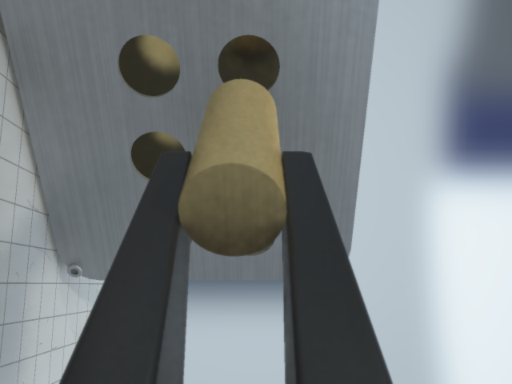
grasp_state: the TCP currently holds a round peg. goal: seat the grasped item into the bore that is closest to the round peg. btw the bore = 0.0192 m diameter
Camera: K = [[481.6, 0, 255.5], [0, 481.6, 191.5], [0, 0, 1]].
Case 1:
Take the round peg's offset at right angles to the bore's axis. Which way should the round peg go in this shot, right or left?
It should go right.

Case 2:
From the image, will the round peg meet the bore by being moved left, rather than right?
No
